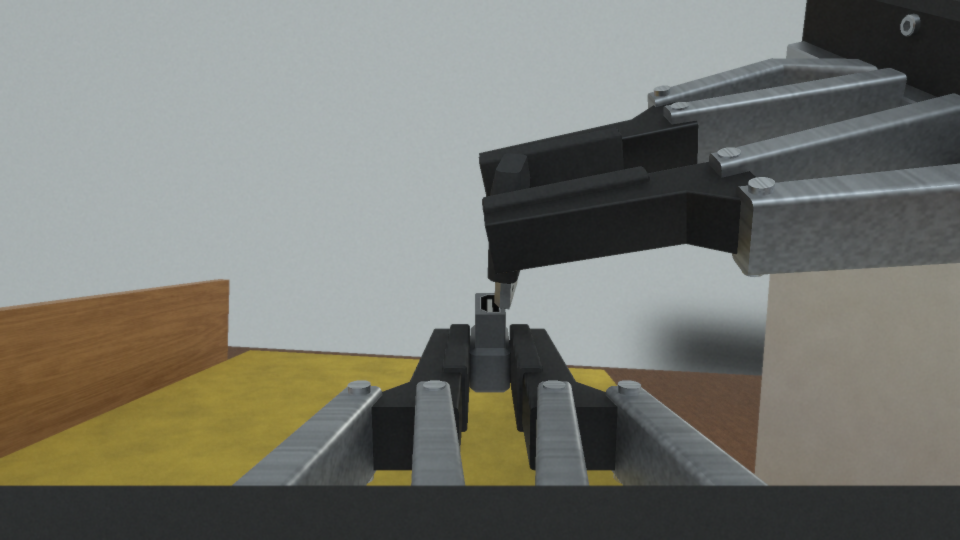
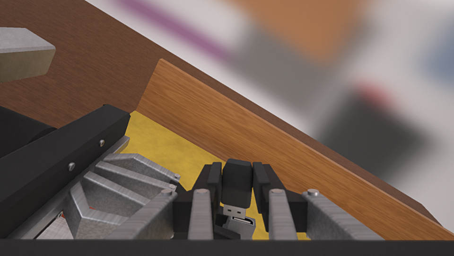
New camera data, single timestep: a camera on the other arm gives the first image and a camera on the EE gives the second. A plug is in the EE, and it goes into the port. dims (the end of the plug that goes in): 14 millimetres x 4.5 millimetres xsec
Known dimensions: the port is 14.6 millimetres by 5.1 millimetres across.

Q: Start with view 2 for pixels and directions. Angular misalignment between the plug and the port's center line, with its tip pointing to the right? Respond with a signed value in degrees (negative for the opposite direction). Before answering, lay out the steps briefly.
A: Tip at [234, 214]
30 mm back along its center line: [237, 173]
If it were straight, that would be at [249, 175]
The difference has a component of 11.0 px to the left
At about 1.68 px/mm, that's 11.0 / 1.68 = 6.5 mm
Its back end leans asin(6.5 / 30) = 13° that way, so its tip points to the right
Answer: 13
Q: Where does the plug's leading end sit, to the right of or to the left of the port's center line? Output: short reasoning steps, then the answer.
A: Tip at [234, 214], port at [242, 219]
Gap along the axis ≈ 5.0 mm
Pushed straight in, it lands at [232, 220]
Its miss has a component of 9.3 px to the left
Scale that way ≈ 1.55 px/mm
Offset = 9.3 / 1.55 = 6.0 mm
Answer: Left
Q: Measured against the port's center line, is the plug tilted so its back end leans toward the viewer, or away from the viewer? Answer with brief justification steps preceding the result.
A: Tip at [234, 214]
30 mm back along its center line: [237, 173]
If it were straight, that would be at [249, 175]
The difference has a component of 1.6 px toward the viewer
At about 0.79 px/mm, that's 1.6 / 0.79 = 2.0 mm
Its back end leans asin(2.0 / 30) = 4° that way, so its tip points away from the viewer
Answer: Toward
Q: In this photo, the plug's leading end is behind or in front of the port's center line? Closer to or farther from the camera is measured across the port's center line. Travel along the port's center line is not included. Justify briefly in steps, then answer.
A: View 2: tip at [234, 214], port at [242, 219]
View 1: tip at [505, 295], port at [489, 303]
Let g be the gap along the axis, d the offset away from view 2's camera, and s the offset to the right in view 2
s ≈ -6.0 mm
In view 2 it looks 0.6 mm out along the axis: 0.81 g + 0.59 d + 0.01 s = 0.6
In view 1 it looks 4.3 mm across the axis (right is positive): -0.98 d + 0.21 s = 4.3
Solving: g = 4.9 mm, d = -5.7 mm
Answer: In front
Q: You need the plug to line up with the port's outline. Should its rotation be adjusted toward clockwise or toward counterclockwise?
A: It should be adjusted toward counterclockwise.
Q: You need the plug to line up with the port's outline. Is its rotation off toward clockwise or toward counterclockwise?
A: It's off toward clockwise.
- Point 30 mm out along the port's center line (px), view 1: [490, 200]
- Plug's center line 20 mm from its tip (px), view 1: [508, 229]
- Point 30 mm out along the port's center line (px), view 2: [257, 181]
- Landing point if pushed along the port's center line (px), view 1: [505, 312]
